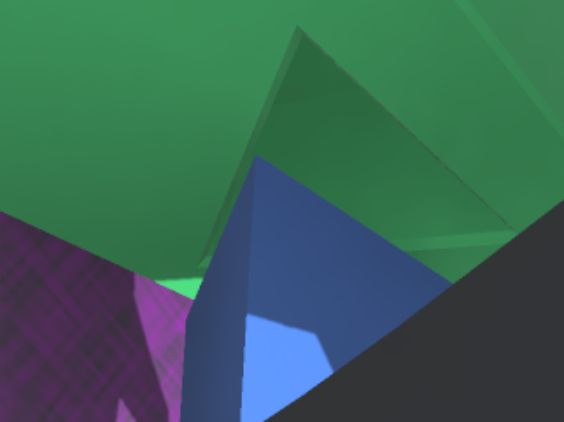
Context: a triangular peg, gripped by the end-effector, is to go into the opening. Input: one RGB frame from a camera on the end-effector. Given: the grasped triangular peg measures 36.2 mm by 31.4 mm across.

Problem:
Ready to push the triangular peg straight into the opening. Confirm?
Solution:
Not yet. Swing the triangular peg's back end 4° left, pivoting on its leading end. Shift the triangular peg 3.2 mm right and 5.8 mm toward the camera. Then guide it straight in.
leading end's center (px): [297, 267]
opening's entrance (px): [333, 203]
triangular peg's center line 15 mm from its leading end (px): [290, 389]
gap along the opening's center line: 4.4 mm
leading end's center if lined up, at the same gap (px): [329, 242]
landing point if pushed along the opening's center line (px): [301, 231]
